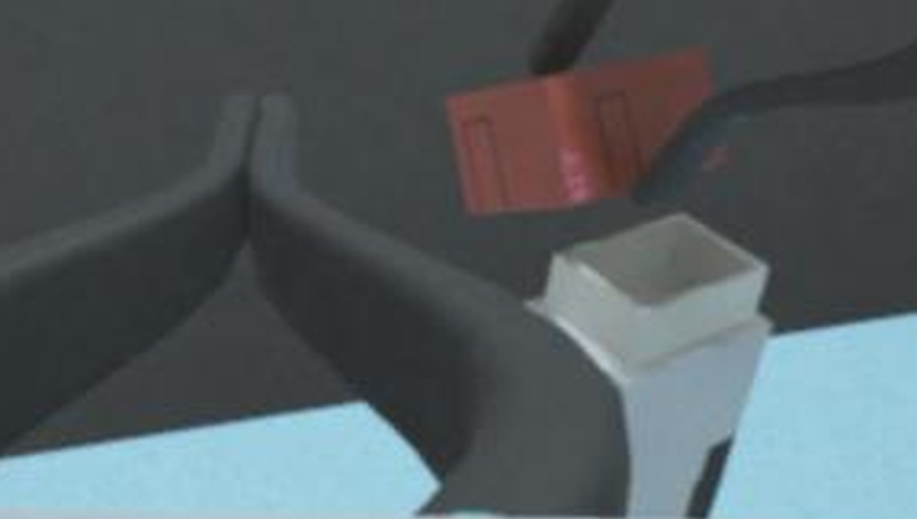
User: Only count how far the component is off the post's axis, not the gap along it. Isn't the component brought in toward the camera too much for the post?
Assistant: No
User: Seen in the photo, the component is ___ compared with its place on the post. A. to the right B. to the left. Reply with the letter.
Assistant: B
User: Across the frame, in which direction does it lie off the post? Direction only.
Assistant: left
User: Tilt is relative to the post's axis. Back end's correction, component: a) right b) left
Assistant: a
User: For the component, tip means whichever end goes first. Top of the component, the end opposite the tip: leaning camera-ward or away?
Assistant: Away
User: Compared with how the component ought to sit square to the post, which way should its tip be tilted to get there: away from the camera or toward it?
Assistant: Away from the camera
